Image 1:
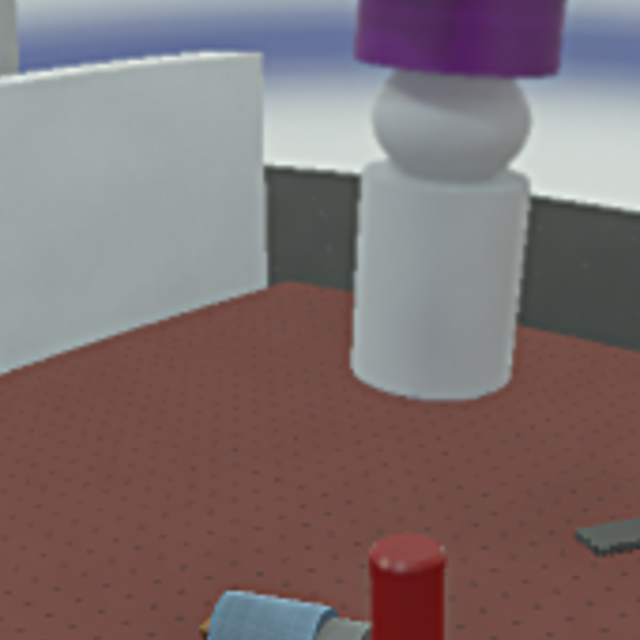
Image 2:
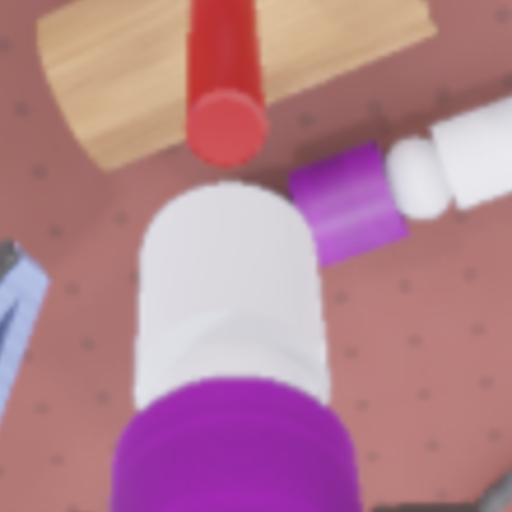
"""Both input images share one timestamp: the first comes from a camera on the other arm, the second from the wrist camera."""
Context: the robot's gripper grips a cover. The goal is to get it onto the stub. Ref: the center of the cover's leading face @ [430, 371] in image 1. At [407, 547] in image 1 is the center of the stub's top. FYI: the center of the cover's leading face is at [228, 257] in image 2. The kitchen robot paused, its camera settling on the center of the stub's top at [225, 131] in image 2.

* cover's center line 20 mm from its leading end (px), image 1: [446, 179]
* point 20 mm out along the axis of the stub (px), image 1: [407, 377]
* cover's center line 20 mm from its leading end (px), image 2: [232, 385]
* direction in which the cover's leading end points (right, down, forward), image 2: [-0.02, -0.56, 0.83]
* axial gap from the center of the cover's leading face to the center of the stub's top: 21.5 mm
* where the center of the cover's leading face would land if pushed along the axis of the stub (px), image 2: [226, 163]
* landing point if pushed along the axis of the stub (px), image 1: [429, 558]
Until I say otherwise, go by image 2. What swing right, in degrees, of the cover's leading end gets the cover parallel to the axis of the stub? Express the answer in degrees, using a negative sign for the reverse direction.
0
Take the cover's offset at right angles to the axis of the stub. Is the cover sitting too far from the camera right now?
Yes
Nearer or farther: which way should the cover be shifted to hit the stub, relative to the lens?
Nearer
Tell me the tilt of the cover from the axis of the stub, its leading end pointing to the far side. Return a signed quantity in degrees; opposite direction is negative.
-5
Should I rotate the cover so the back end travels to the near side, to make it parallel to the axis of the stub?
yes
